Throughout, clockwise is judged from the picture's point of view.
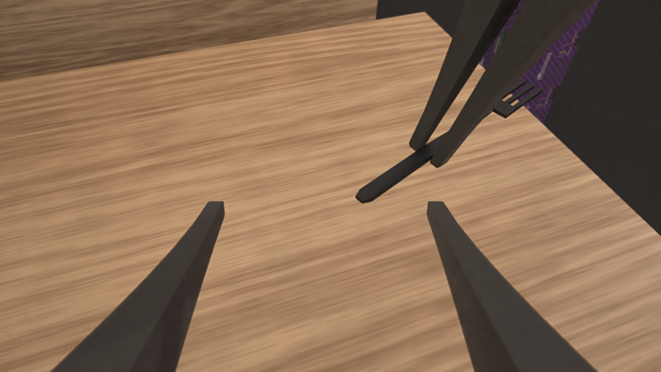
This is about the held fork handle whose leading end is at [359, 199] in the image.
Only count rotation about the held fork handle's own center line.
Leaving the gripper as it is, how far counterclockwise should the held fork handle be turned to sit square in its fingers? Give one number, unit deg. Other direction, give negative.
-9
